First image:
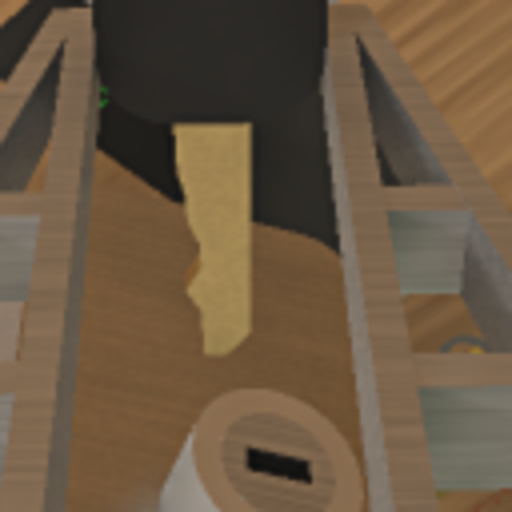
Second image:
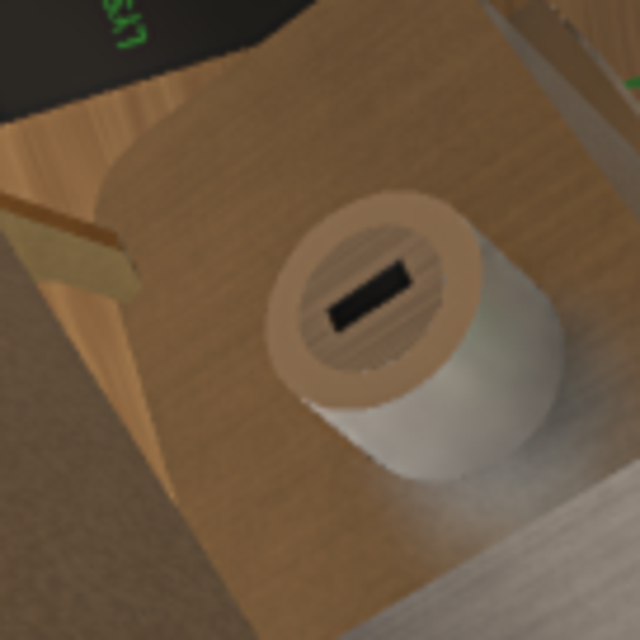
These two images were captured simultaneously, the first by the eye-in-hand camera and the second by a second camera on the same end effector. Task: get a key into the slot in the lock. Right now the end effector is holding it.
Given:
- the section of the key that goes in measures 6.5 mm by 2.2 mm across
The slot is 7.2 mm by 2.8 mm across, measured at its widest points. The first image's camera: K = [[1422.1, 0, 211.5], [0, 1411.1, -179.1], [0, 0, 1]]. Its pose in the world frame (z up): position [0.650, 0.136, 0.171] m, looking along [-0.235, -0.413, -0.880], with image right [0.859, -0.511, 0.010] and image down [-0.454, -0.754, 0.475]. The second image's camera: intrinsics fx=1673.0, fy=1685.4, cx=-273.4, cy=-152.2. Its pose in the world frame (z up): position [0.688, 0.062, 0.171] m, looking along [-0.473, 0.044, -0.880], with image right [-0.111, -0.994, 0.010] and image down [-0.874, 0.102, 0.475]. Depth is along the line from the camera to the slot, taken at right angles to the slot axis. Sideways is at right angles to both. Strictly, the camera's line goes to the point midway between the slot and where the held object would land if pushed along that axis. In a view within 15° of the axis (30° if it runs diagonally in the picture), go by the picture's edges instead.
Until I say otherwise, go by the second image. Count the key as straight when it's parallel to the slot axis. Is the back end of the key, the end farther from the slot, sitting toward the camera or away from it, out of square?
Away from it
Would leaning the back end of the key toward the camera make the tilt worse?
No
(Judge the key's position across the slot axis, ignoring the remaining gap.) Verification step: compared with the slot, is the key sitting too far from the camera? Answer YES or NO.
YES
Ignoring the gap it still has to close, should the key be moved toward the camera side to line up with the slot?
Yes
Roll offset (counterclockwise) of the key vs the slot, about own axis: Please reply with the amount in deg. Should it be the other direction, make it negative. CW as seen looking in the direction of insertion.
0
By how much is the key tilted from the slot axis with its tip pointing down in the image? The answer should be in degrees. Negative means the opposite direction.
-19
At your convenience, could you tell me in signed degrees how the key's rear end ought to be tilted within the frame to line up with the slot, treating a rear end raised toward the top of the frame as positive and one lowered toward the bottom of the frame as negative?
+19°
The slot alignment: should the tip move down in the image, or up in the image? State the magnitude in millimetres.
up, 10.9 mm
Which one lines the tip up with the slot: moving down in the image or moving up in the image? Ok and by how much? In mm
up, 10.9 mm
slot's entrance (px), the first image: (278, 465)
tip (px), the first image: (215, 346)
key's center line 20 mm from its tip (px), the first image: (212, 192)
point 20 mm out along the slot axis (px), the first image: (351, 336)
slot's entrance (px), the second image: (369, 297)
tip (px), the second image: (132, 284)
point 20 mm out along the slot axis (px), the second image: (206, 155)
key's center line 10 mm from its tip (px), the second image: (17, 244)
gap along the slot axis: 14.1 mm
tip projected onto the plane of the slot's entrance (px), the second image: (245, 376)
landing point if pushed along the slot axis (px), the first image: (169, 438)
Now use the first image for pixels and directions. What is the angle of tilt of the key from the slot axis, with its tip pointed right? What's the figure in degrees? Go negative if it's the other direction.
18
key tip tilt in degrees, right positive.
18
